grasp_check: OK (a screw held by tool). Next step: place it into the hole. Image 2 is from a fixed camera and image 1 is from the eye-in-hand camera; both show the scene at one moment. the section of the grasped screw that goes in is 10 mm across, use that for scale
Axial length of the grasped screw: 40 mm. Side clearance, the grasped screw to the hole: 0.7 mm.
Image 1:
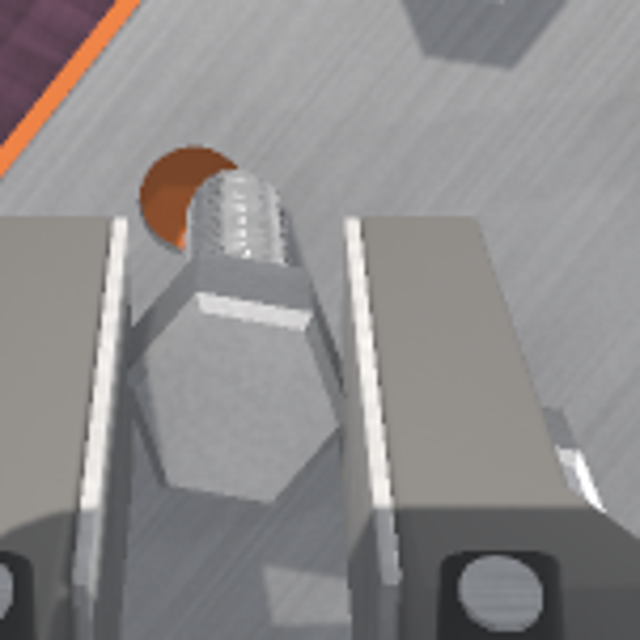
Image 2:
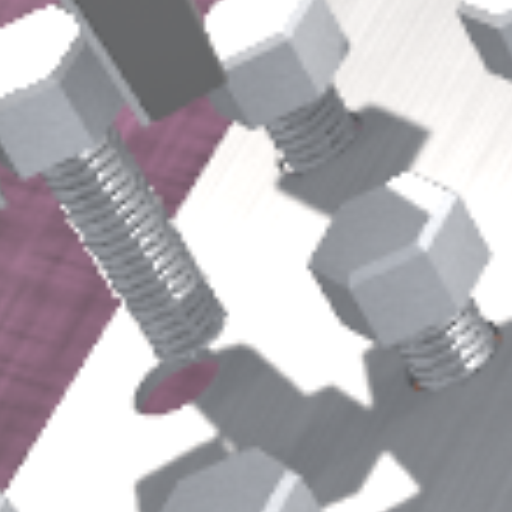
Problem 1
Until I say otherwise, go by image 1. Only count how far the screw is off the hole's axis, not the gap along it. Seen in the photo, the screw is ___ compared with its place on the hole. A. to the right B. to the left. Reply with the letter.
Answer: A
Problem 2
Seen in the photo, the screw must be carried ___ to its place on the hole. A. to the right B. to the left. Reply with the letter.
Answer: B
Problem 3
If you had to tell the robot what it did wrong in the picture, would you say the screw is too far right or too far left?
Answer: I'd say it's too far right.
